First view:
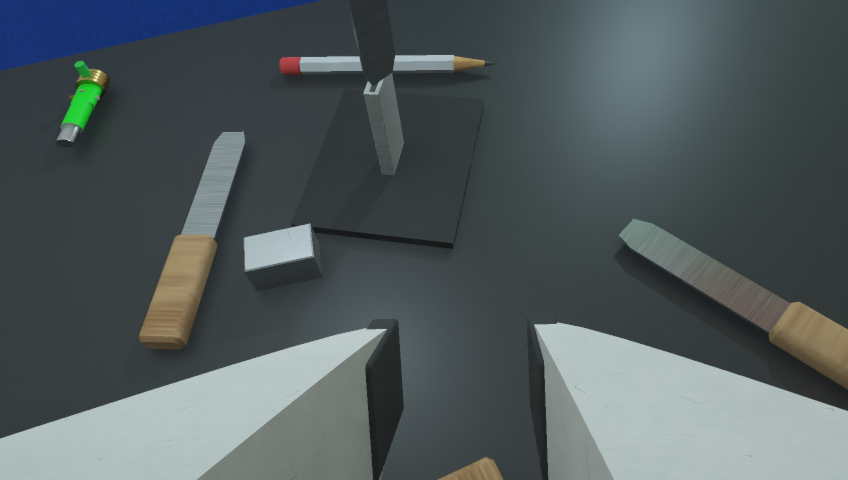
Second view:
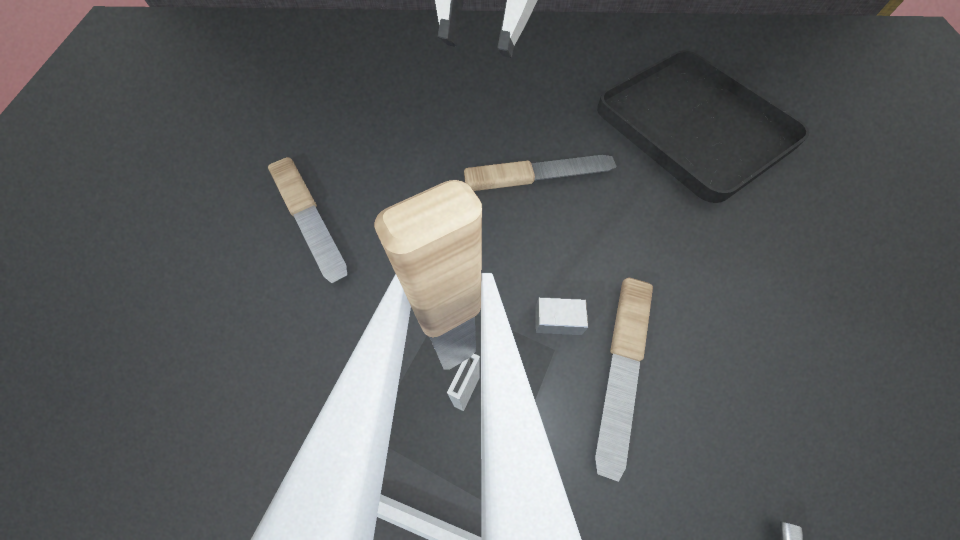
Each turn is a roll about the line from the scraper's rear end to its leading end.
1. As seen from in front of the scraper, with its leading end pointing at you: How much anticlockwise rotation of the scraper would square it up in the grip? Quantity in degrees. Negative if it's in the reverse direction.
+30
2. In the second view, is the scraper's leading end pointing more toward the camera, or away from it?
away
